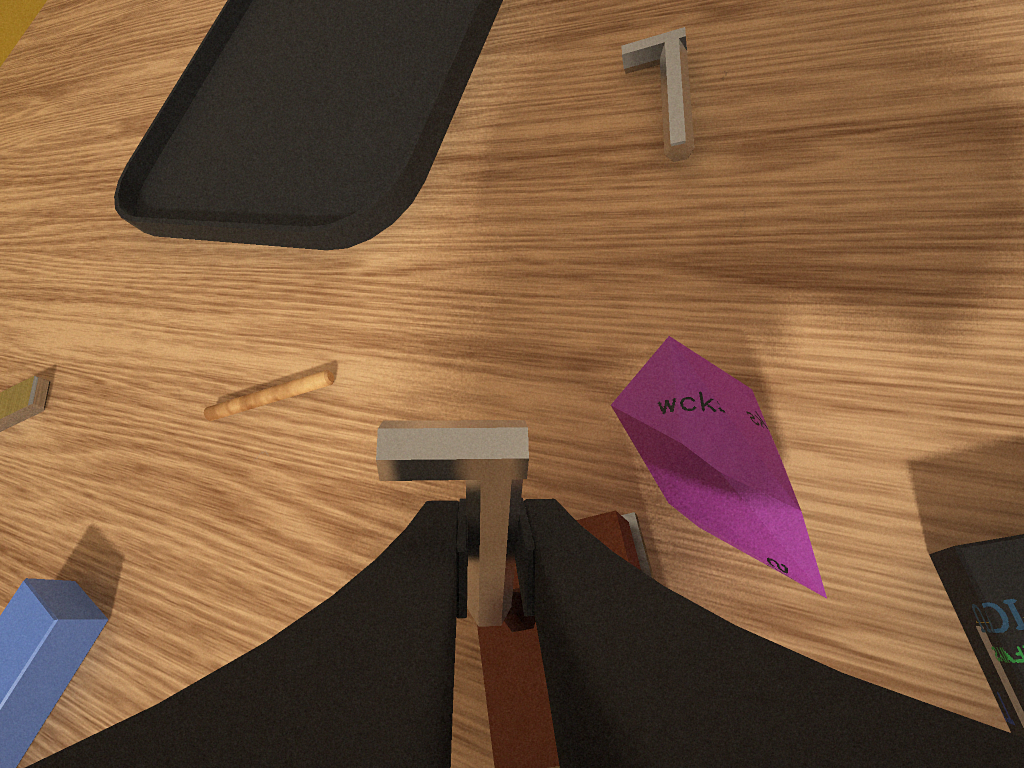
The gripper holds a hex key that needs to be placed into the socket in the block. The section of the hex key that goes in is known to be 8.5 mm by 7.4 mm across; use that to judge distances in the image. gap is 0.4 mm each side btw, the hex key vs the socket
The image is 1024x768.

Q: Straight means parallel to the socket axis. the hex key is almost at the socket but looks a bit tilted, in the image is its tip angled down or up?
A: its tip is angled down.
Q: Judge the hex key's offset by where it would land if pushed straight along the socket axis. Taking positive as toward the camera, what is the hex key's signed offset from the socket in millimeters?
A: -3.1 mm
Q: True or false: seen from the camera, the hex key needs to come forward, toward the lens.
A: True
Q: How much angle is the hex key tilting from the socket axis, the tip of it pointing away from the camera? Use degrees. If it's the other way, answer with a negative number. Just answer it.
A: 23
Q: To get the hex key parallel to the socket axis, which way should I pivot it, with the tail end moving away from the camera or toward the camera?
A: Away
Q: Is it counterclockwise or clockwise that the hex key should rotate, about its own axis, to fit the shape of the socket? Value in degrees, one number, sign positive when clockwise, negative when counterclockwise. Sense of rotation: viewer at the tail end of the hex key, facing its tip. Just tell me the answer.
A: -2
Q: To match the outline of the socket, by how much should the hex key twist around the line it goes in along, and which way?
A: Anticlockwise, 2°.
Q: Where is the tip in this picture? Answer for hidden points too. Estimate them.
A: (489, 608)
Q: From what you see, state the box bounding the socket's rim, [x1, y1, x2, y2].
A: [499, 586, 539, 632]
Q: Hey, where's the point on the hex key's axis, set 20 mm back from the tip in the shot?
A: (491, 550)
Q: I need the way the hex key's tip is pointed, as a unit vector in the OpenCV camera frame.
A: [-0.05, 0.76, 0.65]
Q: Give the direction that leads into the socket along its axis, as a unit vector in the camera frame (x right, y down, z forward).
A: [0.36, 0.37, 0.86]
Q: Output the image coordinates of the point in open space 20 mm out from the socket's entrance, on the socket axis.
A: (480, 607)
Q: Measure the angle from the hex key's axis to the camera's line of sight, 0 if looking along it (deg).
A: 27 deg
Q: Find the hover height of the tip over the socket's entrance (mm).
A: 8.7 mm
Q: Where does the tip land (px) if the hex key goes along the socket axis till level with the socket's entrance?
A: (505, 609)
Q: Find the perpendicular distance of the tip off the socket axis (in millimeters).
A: 3.1 mm
